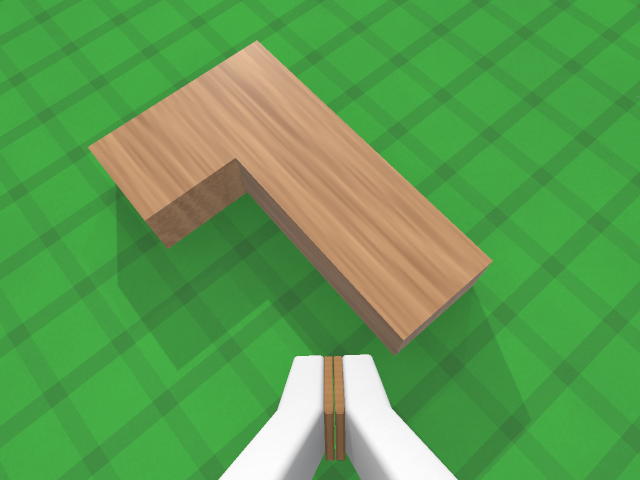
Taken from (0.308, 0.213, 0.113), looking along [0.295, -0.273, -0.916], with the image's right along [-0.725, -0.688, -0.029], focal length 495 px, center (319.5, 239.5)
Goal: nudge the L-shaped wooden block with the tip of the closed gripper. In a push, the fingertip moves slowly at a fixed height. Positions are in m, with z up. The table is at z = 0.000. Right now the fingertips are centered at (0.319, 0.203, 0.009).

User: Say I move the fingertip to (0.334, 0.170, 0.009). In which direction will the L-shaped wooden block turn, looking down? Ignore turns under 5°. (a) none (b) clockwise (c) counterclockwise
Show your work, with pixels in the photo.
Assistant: The push goes from (333, 377) to (381, 226).
In the photo, it goes mostly up.
The center of mass is at (285, 182).
The push's line passes right of the center of mass.
Pushing up, right of the center of mass, turns it counterclockwise.
Answer: c
